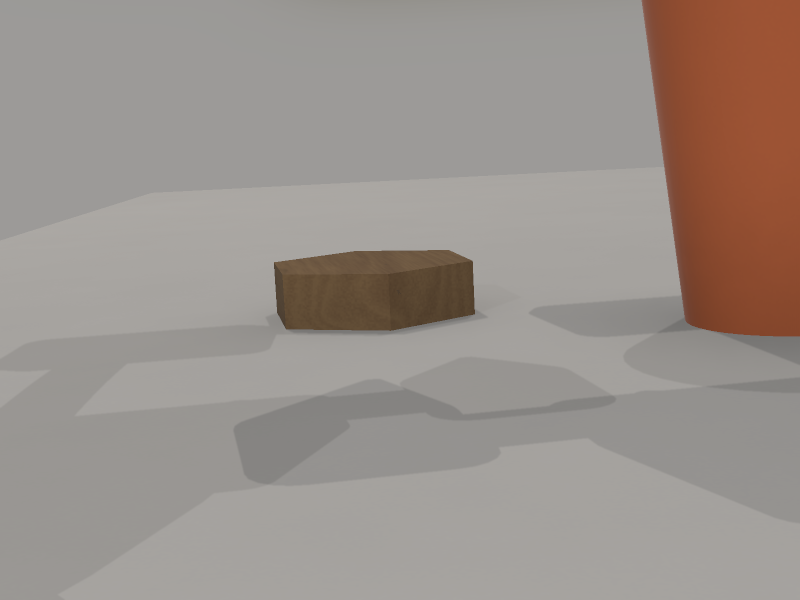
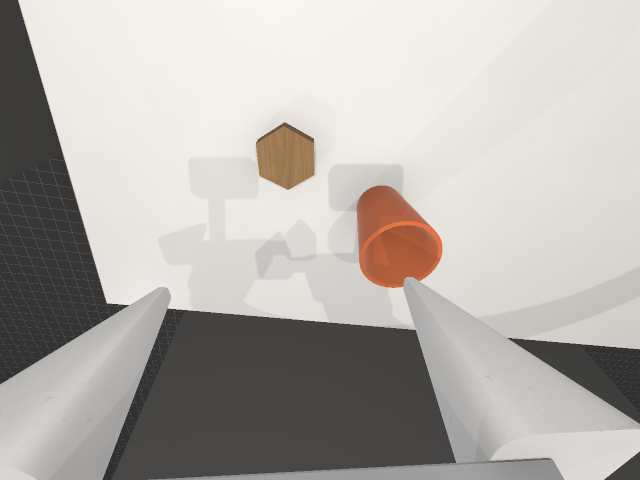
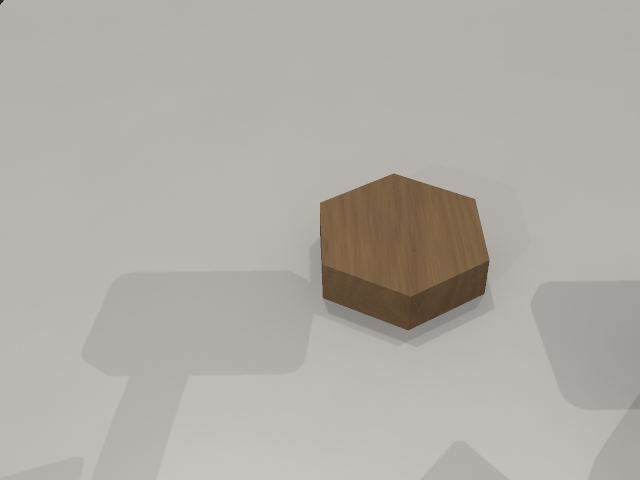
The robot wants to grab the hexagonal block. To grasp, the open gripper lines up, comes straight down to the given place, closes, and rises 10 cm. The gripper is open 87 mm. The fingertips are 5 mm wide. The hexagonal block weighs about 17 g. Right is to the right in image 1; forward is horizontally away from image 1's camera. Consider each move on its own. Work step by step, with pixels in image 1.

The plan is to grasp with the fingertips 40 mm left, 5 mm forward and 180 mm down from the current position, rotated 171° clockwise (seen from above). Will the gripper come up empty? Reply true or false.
Open fingertips: [102, 295] and [405, 266]
Their height above the table: 8 mm
Way in: clear.
The fingers overlap it by 6 mm from their tips.
They only catch its edge, so the first finger pushes it aside.
Answer: true

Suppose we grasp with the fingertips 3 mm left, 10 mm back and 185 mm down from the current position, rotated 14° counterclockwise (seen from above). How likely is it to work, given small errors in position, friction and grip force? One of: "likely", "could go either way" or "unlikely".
Open fingertips: [236, 315] and [530, 280]
Their height above the table: 4 mm
Way in: clear.
The fingers overlap it by 10 mm from their tips.
Width at the pads: 51 mm
Once gripped, the pads press on it about 15° from head-on.
Weight: about 17 g
Center of mass: [371, 287], 2 mm horizontally from the middle of where it's gripped
The pads can hold that.
Answer: likely

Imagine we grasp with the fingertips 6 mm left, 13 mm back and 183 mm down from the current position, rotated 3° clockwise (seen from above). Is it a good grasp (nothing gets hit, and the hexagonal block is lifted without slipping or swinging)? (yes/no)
Open fingertips: [214, 303] and [539, 281]
Their height above the table: 5 mm
Way in: clear.
The fingers overlap it by 8 mm from their tips.
Width at the pads: 49 mm
Once gripped, the pads press on it head-on.
Weight: about 17 g
Center of mass: [371, 287], 1 mm horizontally from the middle of where it's gripped
The pads can hold that.
Answer: yes

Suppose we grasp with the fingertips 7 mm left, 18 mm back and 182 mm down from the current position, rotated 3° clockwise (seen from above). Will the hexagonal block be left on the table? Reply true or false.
Open fingertips: [207, 305] and [537, 282]
Their height above the table: 6 mm
Way in: clear.
The fingers overlap it by 8 mm from their tips.
Width at the pads: 48 mm
Once gripped, the pads press on it head-on.
Weight: about 17 g
Center of mass: [371, 287], 4 mm horizontally from the middle of where it's gripped
The pads can hold that.
Answer: false
